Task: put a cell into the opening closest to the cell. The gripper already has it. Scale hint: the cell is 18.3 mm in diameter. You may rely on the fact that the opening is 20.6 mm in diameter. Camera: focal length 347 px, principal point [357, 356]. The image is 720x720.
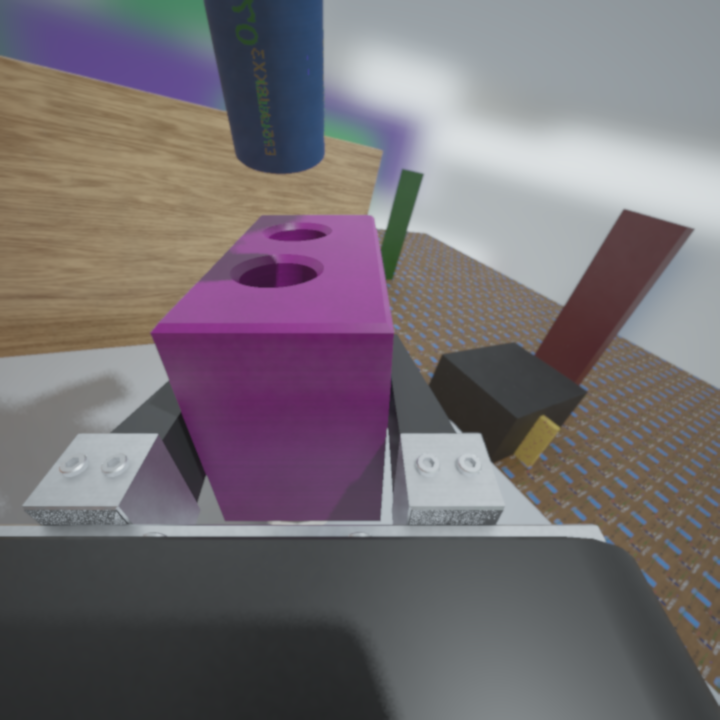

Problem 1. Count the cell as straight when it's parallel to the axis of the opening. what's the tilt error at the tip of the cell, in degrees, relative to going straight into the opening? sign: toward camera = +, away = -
-20°
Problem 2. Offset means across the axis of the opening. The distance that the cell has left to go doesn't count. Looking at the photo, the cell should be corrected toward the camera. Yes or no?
No
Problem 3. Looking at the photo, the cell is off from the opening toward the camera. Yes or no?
Yes
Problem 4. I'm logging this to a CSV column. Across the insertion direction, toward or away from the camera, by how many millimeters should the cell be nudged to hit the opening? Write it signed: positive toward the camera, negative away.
-6
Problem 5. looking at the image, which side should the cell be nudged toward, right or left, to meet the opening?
left
